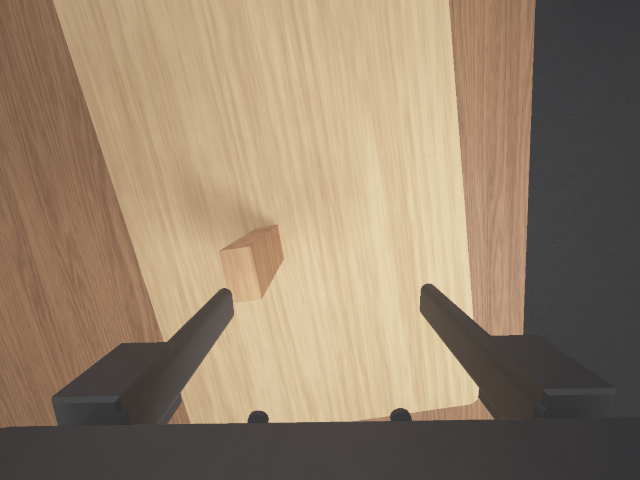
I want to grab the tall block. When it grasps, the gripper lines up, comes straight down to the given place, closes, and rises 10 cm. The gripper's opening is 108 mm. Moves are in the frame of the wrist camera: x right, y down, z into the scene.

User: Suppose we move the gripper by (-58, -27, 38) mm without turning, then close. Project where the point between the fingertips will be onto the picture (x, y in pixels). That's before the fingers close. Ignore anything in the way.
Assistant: (244, 251)

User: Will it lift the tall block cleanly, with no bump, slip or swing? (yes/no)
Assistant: yes

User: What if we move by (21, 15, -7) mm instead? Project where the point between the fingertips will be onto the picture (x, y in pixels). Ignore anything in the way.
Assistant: (363, 331)

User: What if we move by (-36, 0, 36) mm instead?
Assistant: (274, 289)
